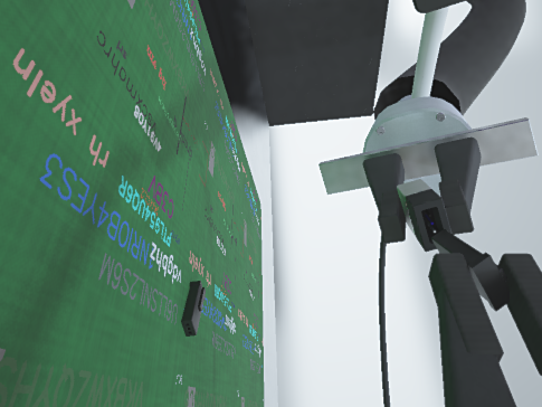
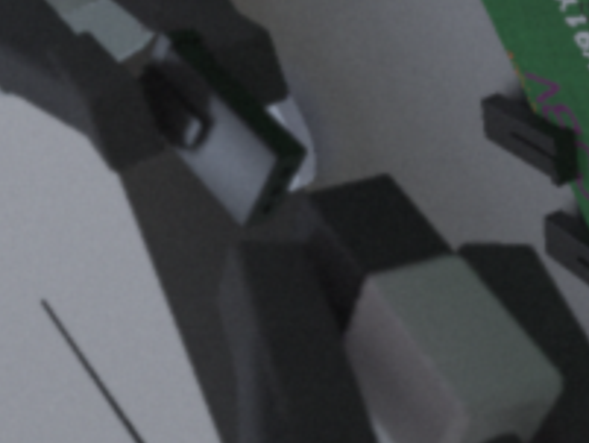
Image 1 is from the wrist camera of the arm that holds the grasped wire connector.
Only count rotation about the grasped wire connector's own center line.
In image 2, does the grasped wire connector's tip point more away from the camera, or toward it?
toward
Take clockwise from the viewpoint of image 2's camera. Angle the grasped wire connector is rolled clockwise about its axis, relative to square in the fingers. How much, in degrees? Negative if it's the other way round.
+30.0
